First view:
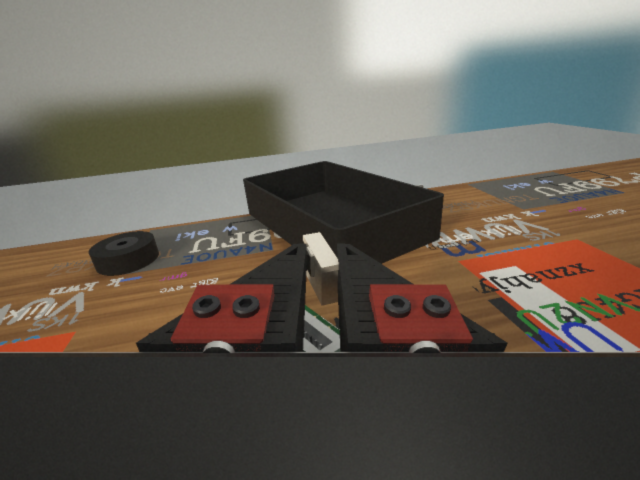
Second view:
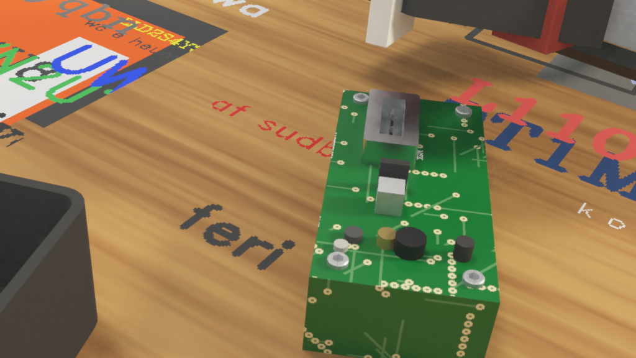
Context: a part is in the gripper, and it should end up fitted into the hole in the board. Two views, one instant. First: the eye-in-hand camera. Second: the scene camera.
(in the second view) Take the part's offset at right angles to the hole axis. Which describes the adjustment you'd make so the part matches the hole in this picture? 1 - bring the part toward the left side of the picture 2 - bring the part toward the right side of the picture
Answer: 2
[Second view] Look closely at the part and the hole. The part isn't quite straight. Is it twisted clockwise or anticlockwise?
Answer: clockwise
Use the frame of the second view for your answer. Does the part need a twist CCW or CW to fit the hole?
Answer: It needs a 21° twist CCW.
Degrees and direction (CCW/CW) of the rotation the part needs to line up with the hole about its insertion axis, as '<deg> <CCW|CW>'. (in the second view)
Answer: 21 CCW
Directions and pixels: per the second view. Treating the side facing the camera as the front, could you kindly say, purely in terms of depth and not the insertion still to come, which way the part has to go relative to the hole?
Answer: Toward the front
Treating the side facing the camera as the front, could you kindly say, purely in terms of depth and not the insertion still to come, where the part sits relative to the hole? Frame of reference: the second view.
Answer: Behind it
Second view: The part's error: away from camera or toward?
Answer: Away from the camera.
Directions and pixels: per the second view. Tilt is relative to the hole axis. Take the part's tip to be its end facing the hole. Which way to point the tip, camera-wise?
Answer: Away from the camera.
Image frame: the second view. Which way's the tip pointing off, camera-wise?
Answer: Toward the camera.
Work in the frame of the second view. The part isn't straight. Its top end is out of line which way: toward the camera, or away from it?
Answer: away
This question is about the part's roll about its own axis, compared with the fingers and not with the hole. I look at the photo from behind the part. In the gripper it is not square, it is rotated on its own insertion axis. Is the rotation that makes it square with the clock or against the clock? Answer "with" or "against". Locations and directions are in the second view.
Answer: with
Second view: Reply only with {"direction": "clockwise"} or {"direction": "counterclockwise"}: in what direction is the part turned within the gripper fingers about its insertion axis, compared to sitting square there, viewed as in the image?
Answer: {"direction": "counterclockwise"}
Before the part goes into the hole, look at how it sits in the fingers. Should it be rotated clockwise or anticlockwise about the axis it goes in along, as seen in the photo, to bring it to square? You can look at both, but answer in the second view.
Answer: It should be rotated clockwise.
